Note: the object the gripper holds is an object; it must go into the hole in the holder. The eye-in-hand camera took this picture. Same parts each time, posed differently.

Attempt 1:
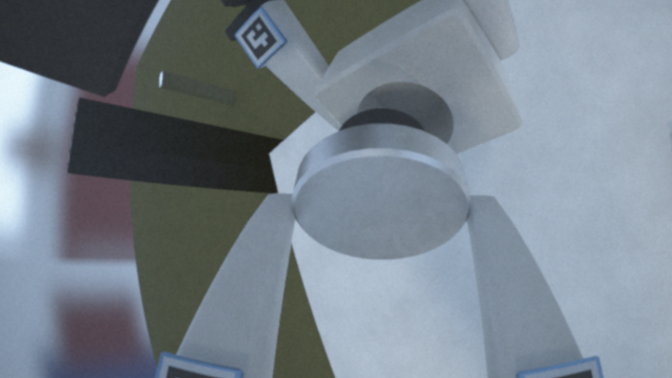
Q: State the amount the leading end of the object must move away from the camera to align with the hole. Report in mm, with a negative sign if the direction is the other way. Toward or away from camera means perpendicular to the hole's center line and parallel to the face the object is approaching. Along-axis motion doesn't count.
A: 0.3
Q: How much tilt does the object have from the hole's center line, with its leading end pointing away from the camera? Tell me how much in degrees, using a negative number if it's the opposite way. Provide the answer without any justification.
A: -0.4

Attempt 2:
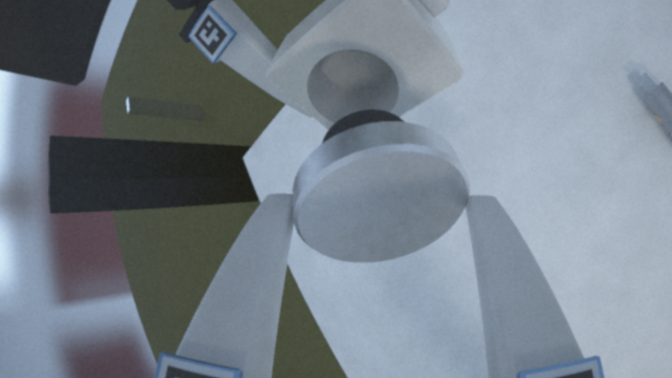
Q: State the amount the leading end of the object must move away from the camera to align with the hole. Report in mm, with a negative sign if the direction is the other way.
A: -3.2
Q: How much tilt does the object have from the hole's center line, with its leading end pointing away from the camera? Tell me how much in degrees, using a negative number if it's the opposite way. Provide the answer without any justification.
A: 3.0

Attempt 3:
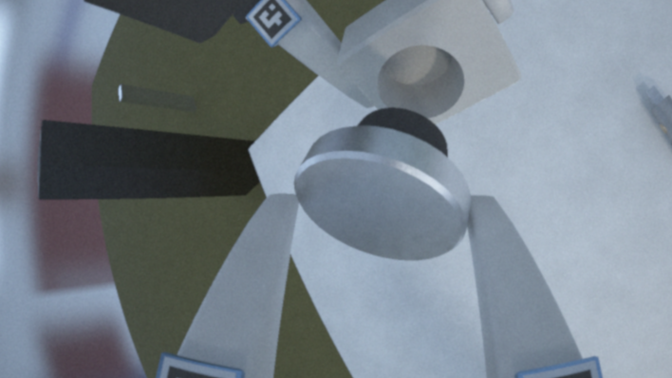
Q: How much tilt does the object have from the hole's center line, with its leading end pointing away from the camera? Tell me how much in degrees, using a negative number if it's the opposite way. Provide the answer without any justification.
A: -1.3

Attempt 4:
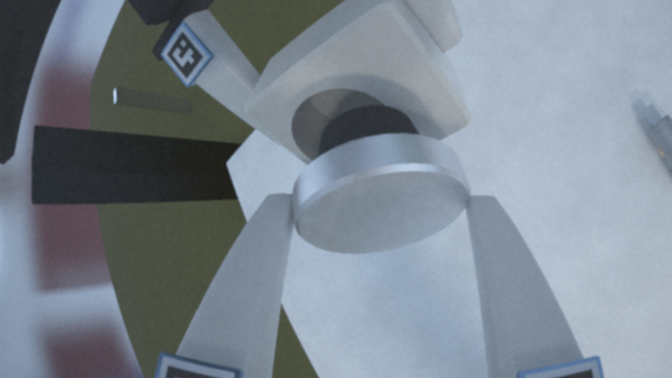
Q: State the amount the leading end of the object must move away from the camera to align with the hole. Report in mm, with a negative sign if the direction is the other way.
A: 1.7
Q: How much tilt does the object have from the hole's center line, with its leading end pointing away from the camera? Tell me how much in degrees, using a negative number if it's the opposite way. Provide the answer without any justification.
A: -7.9

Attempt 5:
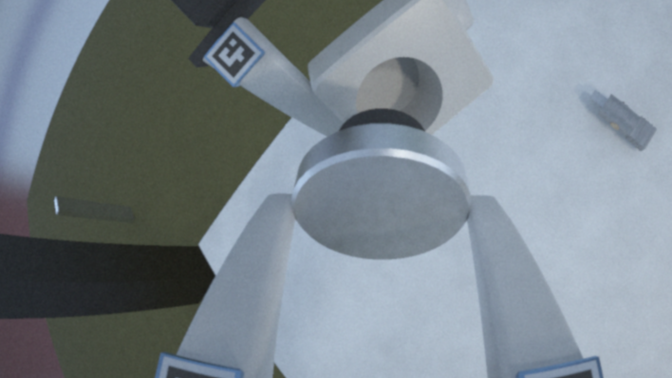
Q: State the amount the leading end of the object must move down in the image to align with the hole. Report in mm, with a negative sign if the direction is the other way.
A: -5.2
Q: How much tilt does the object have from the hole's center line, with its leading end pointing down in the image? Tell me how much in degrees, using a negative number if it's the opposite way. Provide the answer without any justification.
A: -14.7

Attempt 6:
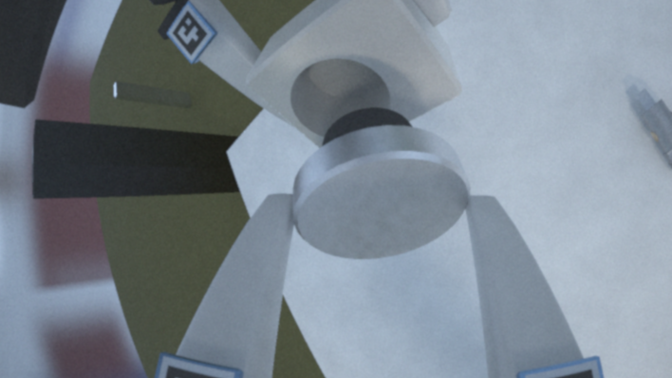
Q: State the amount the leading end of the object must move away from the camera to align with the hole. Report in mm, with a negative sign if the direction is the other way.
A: -3.7
